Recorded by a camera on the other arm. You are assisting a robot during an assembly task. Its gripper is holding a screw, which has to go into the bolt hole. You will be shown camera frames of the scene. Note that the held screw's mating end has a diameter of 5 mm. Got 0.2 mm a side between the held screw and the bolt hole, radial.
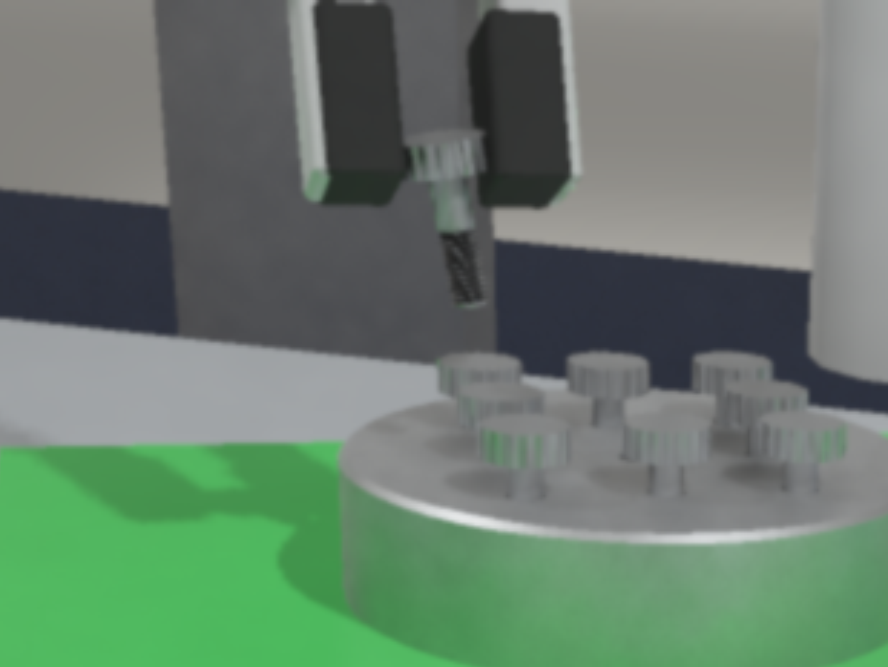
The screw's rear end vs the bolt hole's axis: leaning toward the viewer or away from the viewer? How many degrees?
2 deg toward

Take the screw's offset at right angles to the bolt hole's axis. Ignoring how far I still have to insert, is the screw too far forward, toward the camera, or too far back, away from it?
It's too far forward.

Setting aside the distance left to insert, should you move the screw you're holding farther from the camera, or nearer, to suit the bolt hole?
Farther

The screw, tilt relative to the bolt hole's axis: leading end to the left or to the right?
Right

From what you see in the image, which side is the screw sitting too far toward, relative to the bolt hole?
The left

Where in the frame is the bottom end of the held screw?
[470, 303]

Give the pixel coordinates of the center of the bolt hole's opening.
[635, 456]

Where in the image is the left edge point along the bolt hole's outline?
[616, 456]

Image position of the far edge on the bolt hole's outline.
[635, 452]

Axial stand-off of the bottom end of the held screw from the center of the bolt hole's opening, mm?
22 mm

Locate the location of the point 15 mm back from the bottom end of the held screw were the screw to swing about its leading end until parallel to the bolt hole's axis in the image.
[468, 188]

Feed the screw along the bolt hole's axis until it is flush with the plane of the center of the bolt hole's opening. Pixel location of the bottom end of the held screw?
[474, 463]

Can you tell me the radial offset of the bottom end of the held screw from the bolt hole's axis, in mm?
23
